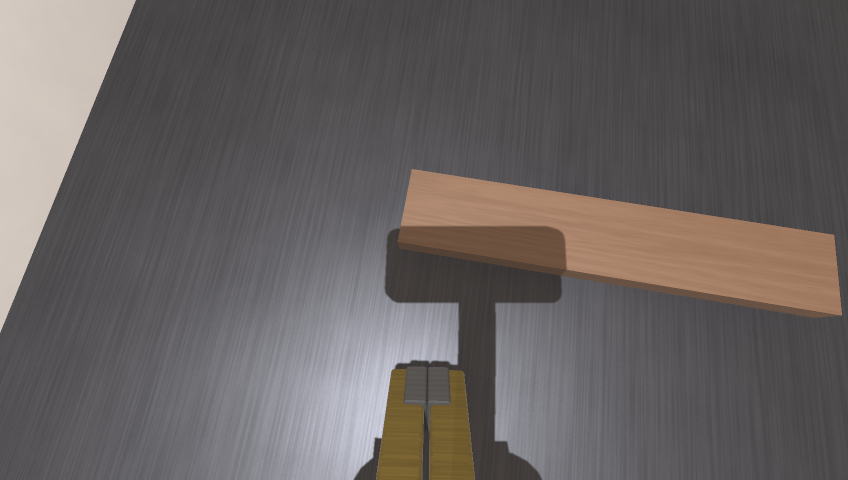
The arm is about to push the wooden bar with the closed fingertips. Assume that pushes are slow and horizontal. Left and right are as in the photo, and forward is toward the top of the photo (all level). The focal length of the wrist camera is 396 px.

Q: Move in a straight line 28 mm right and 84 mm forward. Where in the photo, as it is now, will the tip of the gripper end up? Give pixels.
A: [488, 191]

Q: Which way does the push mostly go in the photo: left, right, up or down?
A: up

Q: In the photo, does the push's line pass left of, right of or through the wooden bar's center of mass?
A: Left of it

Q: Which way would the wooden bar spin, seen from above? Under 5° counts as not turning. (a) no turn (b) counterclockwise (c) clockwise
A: c
